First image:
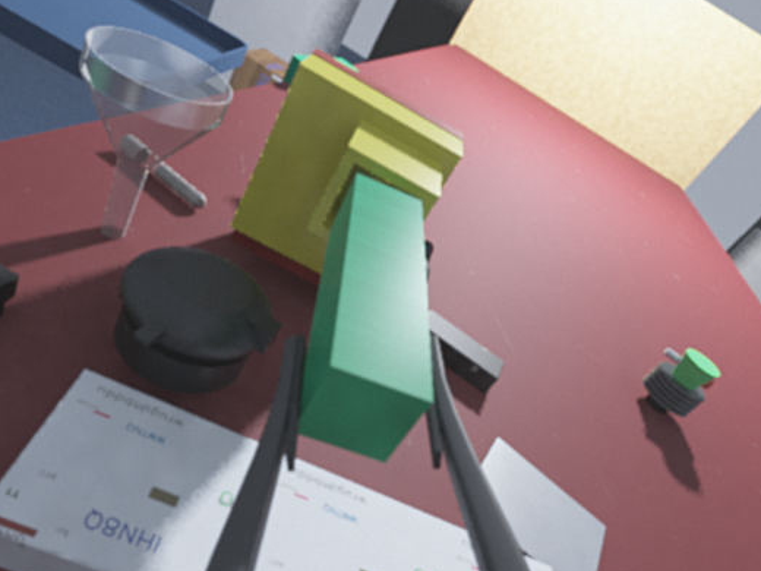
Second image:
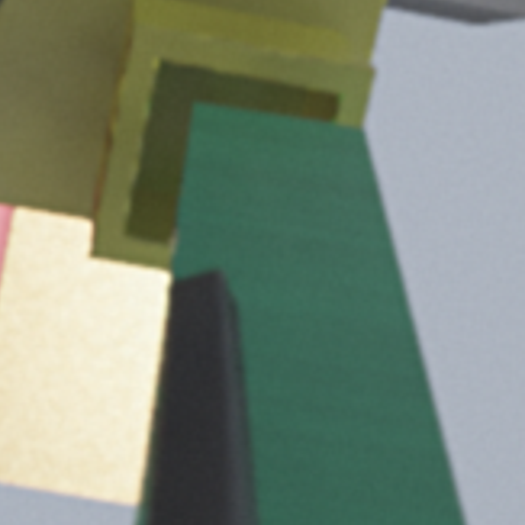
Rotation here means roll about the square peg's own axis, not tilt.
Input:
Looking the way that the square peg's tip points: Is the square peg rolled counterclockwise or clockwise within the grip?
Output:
clockwise

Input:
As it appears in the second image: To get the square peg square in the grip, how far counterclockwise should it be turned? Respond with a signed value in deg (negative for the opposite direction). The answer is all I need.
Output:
25

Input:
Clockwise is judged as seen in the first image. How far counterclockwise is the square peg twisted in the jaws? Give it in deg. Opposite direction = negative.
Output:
-25

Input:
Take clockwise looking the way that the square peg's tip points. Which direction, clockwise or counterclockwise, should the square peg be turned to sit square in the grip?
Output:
counterclockwise
